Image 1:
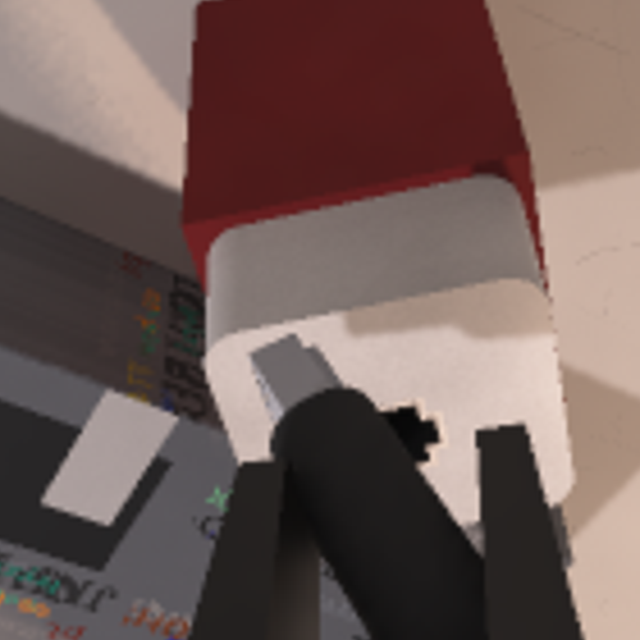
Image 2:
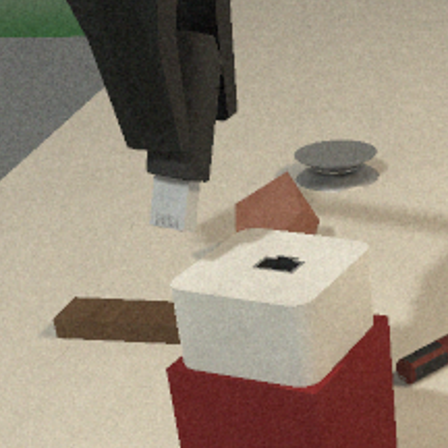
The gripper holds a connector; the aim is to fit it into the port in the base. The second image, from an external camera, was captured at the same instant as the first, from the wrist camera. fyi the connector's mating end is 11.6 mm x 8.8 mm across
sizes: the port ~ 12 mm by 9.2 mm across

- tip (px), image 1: x=281, y=374
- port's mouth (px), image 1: x=401, y=437
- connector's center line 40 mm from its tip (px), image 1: x=414, y=582
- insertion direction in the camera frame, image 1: [-0.06, -0.68, 0.73]
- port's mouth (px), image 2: x=278, y=264
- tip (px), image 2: x=172, y=228
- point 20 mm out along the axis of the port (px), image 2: x=271, y=202
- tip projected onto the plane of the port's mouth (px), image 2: x=179, y=269
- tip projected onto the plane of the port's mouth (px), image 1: x=279, y=312
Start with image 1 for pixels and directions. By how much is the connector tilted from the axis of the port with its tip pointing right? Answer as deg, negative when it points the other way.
-20.6
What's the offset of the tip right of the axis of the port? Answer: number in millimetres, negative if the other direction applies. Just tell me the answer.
-16
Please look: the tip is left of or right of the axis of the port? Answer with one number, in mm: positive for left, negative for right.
16
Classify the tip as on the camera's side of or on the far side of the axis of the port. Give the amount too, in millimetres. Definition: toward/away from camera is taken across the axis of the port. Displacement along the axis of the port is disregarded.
camera's side, 25 mm
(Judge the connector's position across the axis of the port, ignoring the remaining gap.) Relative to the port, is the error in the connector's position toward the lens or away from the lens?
Toward the lens
